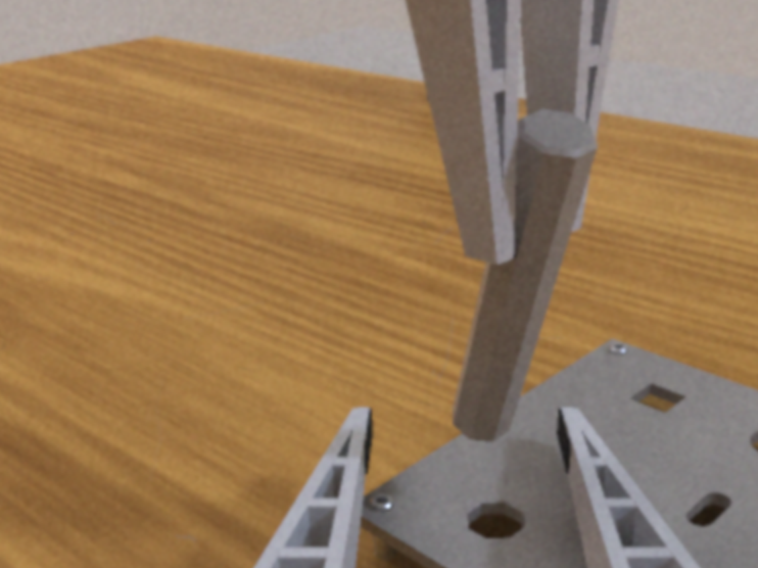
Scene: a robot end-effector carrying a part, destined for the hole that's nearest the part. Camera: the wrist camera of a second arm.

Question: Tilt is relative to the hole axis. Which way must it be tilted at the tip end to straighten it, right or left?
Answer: right
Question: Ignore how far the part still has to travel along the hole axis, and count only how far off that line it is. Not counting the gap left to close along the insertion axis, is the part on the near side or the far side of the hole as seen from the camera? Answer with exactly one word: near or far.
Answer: far
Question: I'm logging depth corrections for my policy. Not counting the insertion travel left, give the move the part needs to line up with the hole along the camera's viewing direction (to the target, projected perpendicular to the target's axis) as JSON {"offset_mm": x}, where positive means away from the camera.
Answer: {"offset_mm": -3.1}
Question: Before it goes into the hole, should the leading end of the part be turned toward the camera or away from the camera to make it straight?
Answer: toward
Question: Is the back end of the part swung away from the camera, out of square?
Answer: No
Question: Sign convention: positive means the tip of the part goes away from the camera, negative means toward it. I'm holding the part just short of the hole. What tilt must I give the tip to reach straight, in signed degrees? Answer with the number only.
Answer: -16
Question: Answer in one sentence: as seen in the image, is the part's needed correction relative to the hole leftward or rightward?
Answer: Its needed correction is rightward.
